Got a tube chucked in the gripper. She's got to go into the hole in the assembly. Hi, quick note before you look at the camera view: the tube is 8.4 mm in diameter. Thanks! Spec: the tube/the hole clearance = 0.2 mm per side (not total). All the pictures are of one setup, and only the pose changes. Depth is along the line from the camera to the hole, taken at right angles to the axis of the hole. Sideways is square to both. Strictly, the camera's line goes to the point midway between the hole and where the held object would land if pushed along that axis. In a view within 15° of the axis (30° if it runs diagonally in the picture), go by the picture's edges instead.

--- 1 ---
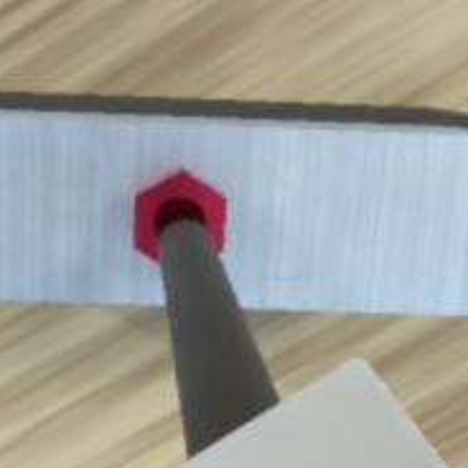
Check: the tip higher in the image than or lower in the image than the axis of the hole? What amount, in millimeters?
lower, 1.9 mm

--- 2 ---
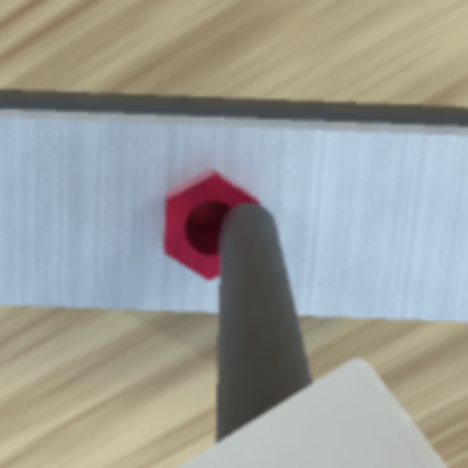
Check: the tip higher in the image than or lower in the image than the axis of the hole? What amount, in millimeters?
higher, 0.8 mm

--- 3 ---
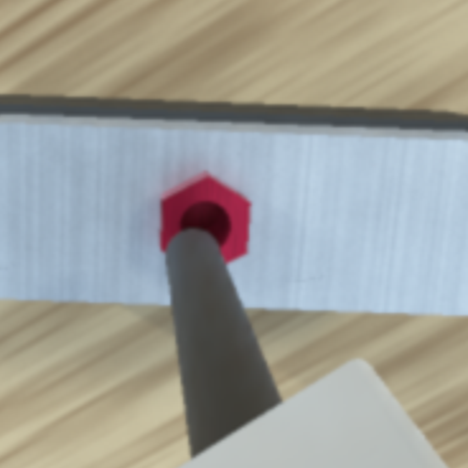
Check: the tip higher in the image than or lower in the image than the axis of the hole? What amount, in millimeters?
lower, 1.7 mm

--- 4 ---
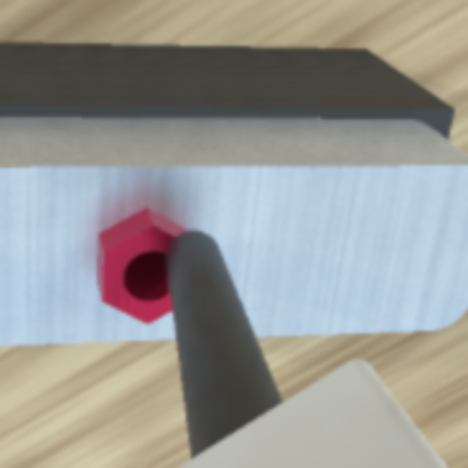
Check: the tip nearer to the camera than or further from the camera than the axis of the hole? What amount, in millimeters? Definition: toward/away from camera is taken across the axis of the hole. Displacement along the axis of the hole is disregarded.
nearer, 0.8 mm

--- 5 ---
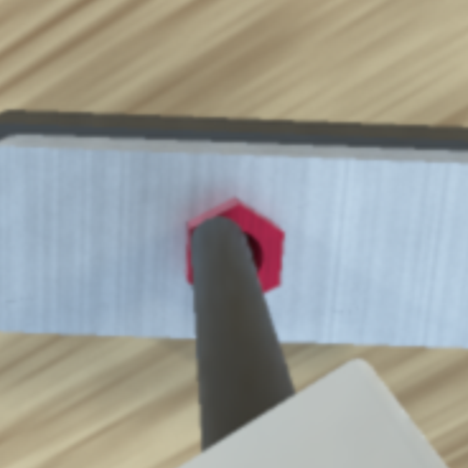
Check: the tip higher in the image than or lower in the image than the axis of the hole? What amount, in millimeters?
higher, 3.1 mm

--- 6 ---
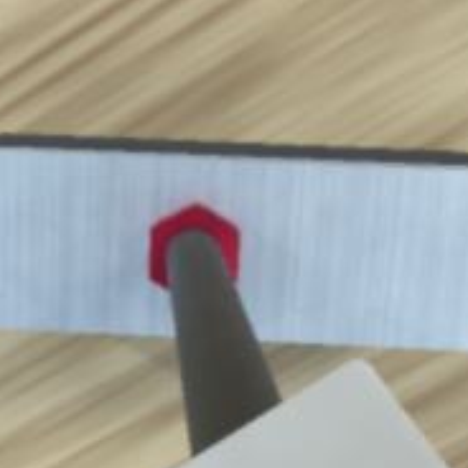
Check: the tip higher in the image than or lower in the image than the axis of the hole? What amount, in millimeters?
higher, 1.3 mm
